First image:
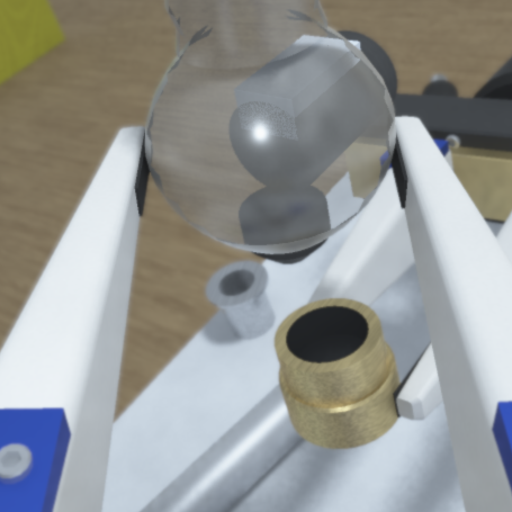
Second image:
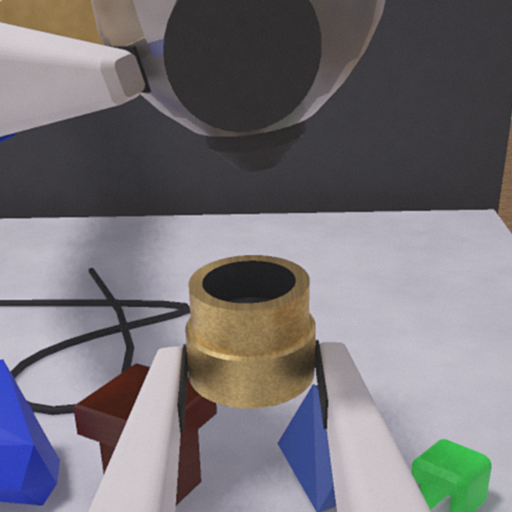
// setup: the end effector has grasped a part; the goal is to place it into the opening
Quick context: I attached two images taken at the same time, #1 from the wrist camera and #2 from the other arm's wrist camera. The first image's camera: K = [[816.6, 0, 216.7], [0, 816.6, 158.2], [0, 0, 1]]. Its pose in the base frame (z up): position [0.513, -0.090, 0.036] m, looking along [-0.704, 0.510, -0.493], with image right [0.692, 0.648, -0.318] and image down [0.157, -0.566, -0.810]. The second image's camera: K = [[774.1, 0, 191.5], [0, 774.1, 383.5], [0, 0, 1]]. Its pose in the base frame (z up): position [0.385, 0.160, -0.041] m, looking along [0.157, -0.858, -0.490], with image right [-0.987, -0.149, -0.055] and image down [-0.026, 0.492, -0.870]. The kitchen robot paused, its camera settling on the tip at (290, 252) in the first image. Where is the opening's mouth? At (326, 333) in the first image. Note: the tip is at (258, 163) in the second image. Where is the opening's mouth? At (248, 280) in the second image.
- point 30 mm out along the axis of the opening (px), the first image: (299, 231)
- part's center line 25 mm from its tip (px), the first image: (273, 160)
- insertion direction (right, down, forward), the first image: [0.26, 0.86, 0.45]
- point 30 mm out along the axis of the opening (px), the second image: (244, 141)
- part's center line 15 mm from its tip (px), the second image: (249, 85)
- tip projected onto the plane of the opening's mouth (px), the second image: (261, 276)
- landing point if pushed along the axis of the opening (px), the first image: (313, 335)
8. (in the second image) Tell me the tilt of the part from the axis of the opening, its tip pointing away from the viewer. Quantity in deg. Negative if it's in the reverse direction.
0
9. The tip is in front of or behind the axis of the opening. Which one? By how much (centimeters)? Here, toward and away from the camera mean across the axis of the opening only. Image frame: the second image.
0.19 cm behind
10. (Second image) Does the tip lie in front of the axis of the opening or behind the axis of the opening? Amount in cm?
0.19 cm behind
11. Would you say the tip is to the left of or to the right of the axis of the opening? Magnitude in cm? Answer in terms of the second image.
0.27 cm right
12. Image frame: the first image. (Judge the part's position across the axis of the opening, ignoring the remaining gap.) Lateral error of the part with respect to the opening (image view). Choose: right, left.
Left
